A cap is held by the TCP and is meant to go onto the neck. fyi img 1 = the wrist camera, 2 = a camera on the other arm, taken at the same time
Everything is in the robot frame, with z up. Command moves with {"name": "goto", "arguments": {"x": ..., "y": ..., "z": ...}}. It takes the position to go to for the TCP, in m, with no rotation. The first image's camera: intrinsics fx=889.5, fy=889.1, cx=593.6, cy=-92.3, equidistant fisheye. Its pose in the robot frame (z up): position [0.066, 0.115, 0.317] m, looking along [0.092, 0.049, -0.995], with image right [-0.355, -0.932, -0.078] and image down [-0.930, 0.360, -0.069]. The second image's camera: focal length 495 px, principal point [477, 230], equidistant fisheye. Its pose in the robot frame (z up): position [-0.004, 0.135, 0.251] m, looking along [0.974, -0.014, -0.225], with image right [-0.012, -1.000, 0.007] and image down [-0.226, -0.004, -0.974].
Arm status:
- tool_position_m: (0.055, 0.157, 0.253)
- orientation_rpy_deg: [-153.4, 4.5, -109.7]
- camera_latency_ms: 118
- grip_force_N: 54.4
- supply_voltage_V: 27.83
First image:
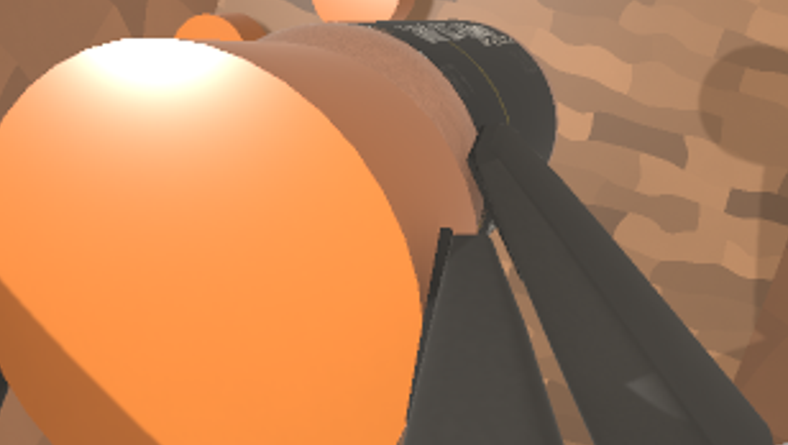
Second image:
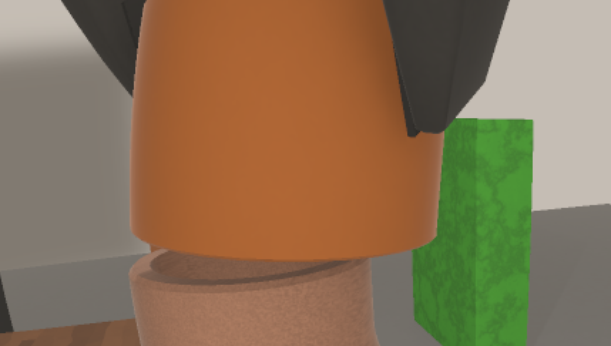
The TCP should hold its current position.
{"name": "goto", "arguments": {"x": 0.055, "y": 0.157, "z": 0.253}}
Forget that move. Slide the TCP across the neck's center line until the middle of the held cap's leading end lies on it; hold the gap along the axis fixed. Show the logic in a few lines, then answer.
Now at (0.055, 0.157, 0.253)
Move by (0.003, 0.007, 0.000)
x: 0.055 + 0.003 = 0.058
y: 0.157 + 0.007 = 0.164
z: 0.253 + 0.000 = 0.253
Answer: {"name": "goto", "arguments": {"x": 0.058, "y": 0.164, "z": 0.253}}
